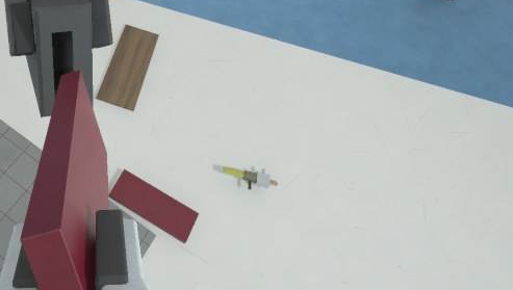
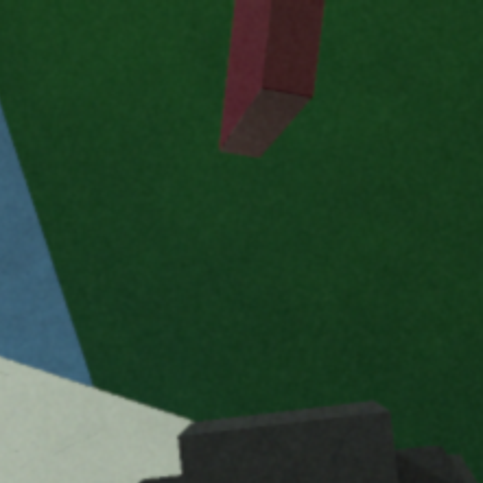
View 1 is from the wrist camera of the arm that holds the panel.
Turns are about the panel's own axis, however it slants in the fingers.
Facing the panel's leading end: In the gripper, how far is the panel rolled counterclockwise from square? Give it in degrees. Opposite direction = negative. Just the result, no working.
-15

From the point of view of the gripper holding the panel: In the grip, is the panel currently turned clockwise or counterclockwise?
counterclockwise

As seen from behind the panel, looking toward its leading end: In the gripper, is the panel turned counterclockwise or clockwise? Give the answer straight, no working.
counterclockwise
